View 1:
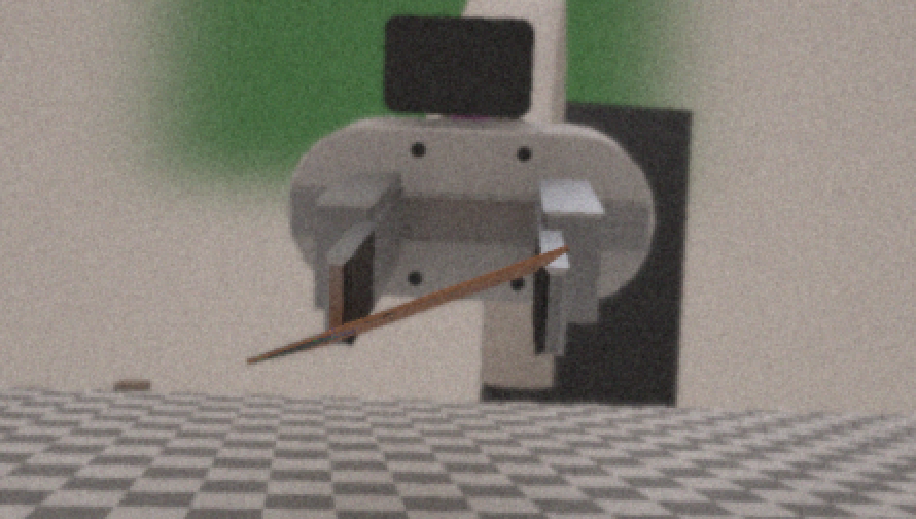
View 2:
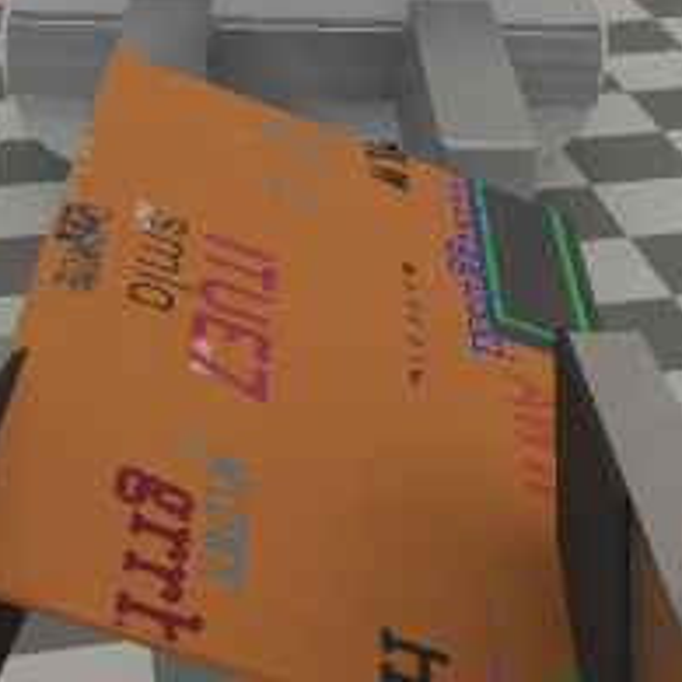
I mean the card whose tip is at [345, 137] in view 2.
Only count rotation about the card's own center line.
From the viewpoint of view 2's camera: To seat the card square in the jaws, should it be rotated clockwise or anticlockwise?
anticlockwise

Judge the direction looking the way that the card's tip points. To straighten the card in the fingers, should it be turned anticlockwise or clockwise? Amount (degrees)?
anticlockwise, 22°

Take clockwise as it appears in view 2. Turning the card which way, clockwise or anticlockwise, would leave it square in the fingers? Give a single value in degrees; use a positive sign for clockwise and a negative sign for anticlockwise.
-22
